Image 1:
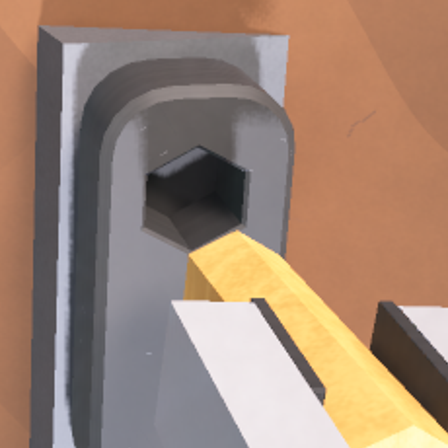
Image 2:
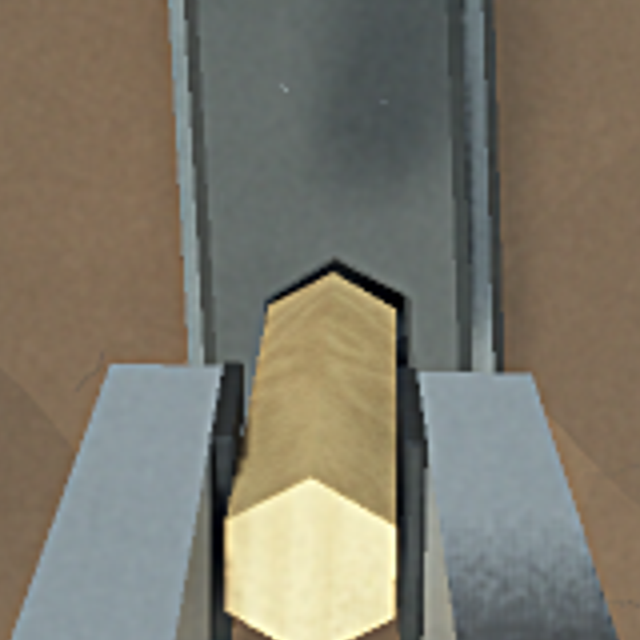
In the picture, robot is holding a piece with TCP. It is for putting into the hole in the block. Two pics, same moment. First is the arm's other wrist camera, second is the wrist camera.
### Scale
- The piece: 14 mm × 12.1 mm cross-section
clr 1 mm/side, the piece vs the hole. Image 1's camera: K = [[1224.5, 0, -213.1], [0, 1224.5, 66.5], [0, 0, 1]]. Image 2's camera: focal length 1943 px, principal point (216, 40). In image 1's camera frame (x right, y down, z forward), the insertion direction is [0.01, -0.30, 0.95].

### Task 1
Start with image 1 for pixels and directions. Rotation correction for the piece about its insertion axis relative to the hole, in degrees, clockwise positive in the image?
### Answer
-3

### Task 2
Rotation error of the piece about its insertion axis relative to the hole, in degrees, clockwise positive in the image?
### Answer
+3

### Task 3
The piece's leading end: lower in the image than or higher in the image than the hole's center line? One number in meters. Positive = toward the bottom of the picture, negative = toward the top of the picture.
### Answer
+0.0045

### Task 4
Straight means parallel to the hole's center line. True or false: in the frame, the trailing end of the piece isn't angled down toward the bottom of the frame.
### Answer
True

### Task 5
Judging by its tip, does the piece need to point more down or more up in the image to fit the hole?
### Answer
up

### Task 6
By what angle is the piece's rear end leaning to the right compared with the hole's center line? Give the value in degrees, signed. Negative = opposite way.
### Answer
+1

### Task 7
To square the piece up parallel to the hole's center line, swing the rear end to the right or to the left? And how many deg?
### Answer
1 degree left

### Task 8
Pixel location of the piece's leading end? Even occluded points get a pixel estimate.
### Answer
(230, 279)

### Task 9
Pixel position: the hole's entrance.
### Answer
(195, 201)

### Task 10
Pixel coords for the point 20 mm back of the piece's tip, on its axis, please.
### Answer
(292, 353)

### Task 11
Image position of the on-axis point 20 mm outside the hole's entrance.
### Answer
(243, 264)

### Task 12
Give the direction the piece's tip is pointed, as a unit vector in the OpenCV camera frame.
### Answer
[-0.01, -0.27, 0.96]

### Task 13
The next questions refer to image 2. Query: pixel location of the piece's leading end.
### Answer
(332, 343)

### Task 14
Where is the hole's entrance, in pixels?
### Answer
(338, 337)

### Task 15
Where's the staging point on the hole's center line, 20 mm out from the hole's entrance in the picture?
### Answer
(336, 406)

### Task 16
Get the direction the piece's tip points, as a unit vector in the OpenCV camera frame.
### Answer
[0.09, -0.20, 0.98]

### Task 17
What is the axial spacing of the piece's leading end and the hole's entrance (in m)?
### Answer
0.0152

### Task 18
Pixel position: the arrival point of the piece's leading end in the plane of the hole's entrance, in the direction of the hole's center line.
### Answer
(334, 295)

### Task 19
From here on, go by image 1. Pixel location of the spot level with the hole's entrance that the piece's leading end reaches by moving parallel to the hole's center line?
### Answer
(195, 229)

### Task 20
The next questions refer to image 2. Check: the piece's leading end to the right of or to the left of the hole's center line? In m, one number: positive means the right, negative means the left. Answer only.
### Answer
-0.0006

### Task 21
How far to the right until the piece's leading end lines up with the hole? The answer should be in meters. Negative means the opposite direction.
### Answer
+0.0006
